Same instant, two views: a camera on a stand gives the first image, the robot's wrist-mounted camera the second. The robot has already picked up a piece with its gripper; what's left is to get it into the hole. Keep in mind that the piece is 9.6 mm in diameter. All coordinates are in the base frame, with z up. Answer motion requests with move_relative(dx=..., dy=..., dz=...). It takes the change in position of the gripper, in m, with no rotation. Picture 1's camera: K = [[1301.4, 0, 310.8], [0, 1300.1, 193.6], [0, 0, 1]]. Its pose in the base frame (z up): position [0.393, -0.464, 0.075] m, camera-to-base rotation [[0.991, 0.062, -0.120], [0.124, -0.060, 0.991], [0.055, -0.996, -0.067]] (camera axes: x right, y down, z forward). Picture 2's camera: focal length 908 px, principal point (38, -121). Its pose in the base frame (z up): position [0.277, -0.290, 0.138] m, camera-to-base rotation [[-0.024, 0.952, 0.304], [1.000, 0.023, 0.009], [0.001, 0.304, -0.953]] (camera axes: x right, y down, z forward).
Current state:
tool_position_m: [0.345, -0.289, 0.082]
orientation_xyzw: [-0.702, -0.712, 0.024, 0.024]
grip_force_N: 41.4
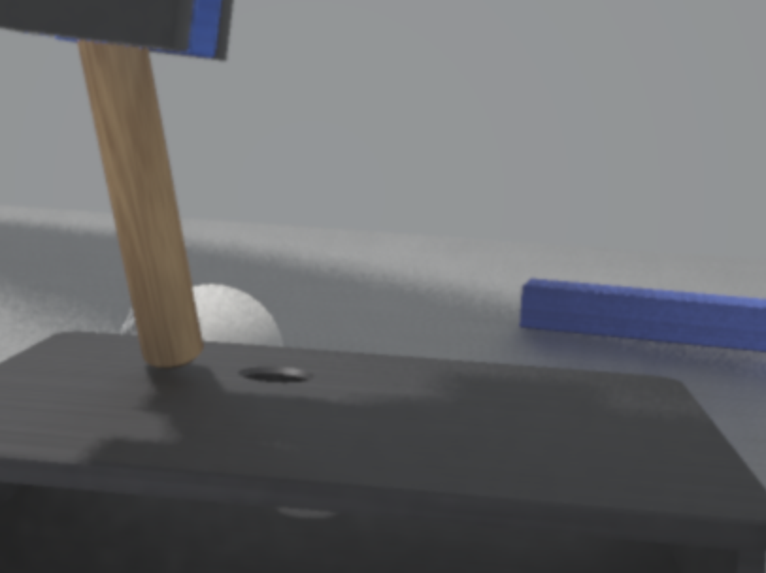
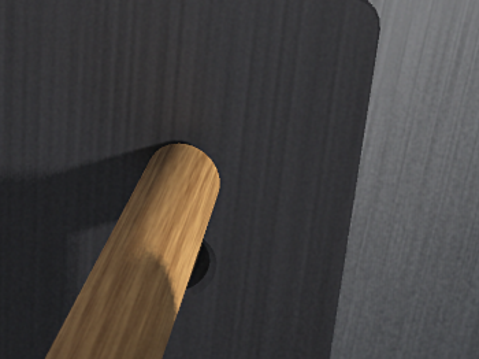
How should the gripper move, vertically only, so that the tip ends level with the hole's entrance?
move_relative(dx=0.000, dy=0.000, dz=-0.002)
